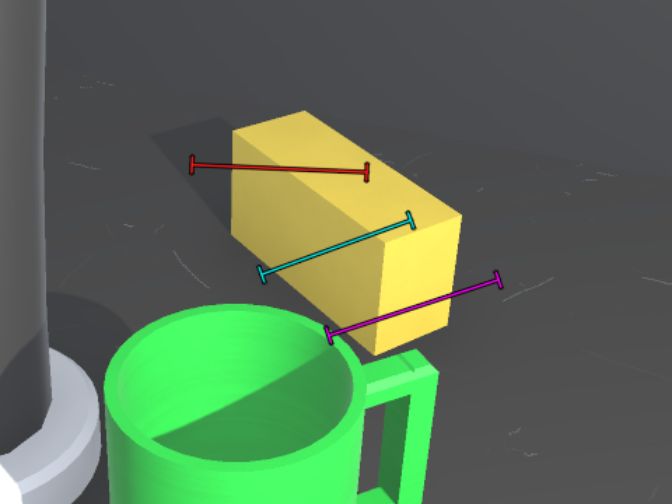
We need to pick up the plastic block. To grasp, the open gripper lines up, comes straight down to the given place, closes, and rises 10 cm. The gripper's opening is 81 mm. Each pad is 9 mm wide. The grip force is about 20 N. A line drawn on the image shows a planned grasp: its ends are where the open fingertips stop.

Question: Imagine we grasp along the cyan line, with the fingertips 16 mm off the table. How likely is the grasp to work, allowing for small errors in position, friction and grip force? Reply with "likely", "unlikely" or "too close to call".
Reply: likely
